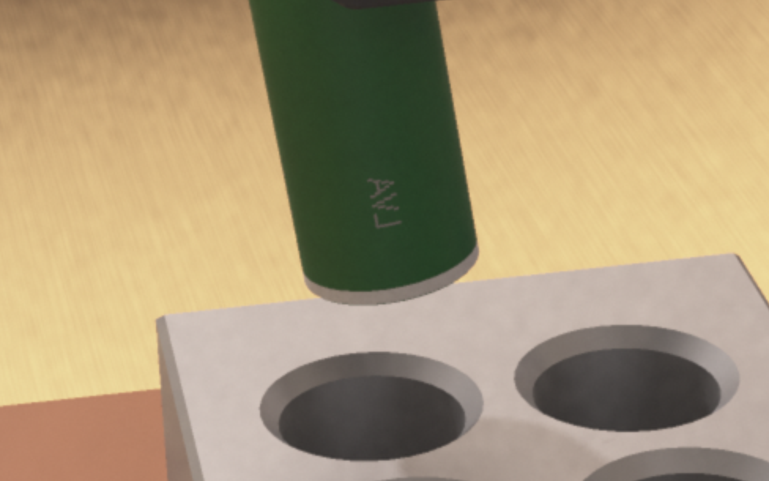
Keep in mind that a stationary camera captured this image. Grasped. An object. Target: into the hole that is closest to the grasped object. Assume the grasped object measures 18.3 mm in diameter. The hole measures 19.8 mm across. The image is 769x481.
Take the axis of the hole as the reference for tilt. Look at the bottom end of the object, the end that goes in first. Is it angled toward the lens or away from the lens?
toward
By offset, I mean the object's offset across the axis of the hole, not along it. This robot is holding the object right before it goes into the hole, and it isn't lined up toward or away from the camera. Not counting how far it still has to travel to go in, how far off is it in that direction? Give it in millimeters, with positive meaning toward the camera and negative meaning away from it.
-1.1 mm
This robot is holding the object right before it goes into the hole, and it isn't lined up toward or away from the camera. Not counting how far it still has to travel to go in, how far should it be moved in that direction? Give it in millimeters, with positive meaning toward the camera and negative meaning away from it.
+1.1 mm
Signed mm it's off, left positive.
-2.7 mm
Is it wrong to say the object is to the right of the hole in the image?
No
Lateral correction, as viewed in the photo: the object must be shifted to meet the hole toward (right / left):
Left
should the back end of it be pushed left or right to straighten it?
right
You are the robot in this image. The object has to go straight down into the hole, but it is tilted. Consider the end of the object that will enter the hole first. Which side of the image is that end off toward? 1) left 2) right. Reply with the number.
2
